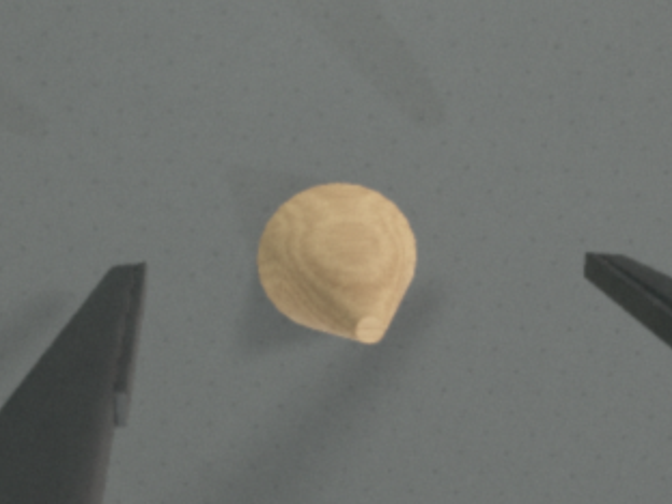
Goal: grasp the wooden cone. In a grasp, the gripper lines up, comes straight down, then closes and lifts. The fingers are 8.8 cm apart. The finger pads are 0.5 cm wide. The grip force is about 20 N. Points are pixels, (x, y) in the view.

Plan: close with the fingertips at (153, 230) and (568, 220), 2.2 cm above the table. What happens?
The fingers miss it, and close on air.
